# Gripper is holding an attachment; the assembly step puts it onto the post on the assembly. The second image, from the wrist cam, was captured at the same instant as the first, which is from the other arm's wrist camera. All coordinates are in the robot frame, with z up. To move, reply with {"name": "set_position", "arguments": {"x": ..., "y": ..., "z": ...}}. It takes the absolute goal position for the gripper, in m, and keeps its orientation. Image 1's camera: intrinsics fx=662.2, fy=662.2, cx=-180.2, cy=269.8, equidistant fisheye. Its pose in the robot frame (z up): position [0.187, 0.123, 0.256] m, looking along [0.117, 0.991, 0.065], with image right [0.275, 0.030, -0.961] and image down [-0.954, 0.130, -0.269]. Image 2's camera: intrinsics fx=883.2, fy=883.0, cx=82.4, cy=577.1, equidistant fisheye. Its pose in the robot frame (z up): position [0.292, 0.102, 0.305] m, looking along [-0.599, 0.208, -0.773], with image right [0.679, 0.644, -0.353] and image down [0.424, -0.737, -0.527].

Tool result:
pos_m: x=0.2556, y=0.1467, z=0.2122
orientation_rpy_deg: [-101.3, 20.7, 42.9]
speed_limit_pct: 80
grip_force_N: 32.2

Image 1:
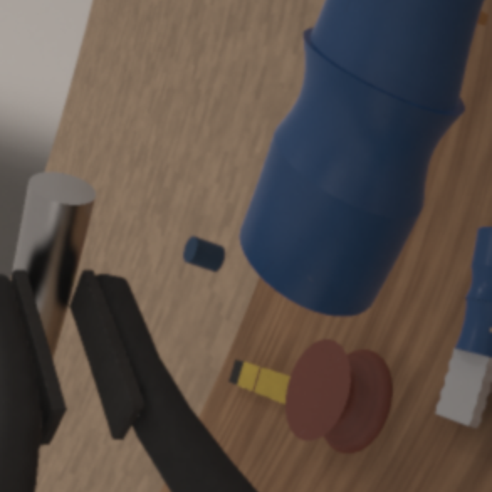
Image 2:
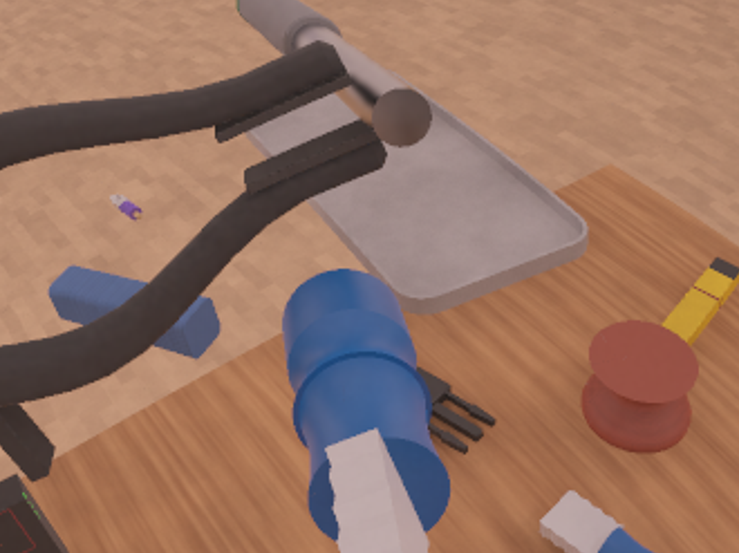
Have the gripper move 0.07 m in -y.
{"name": "set_position", "arguments": {"x": 0.2556, "y": 0.0767, "z": 0.2122}}
